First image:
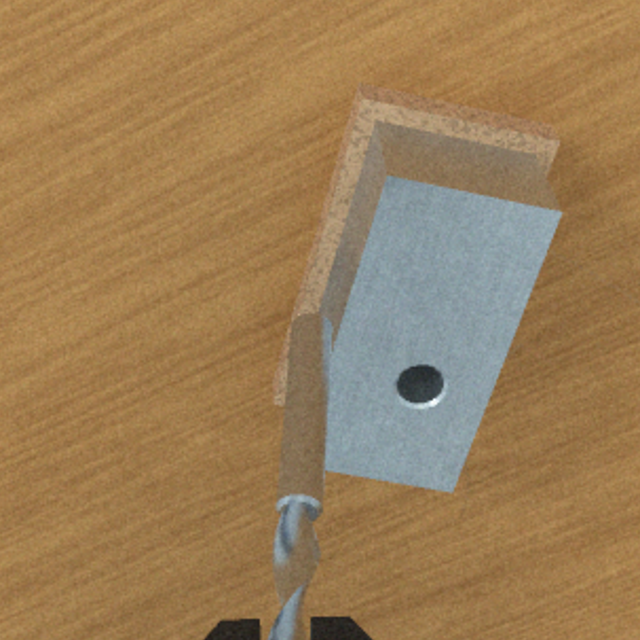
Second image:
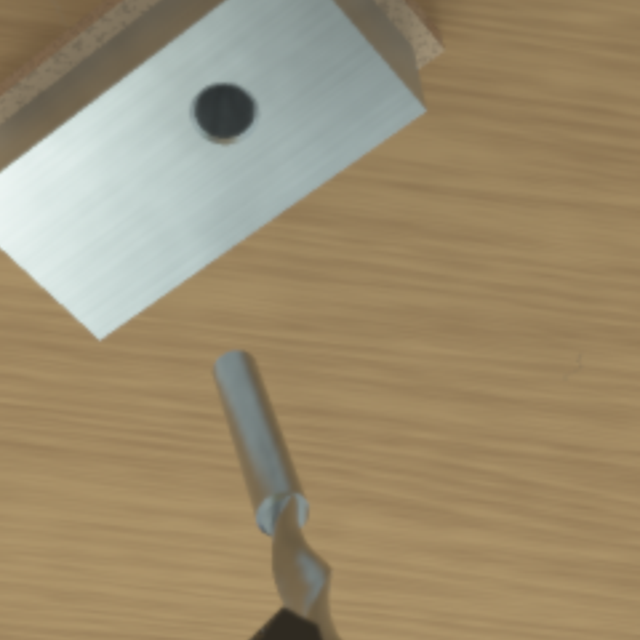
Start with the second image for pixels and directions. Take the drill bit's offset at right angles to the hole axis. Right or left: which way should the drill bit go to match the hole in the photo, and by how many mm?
Left, 2.9 mm
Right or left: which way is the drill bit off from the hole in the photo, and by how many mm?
Right, 2.9 mm
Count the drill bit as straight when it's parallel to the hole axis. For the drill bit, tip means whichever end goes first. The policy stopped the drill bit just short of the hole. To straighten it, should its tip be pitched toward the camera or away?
Its tip should be pitched toward the camera.
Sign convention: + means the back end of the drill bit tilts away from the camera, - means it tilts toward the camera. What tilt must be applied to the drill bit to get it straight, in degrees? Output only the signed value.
+8
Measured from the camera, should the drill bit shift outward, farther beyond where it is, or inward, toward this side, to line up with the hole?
Inward
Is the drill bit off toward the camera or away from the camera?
away from the camera
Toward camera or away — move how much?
25.9 mm toward the camera.
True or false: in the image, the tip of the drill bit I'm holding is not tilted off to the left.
False
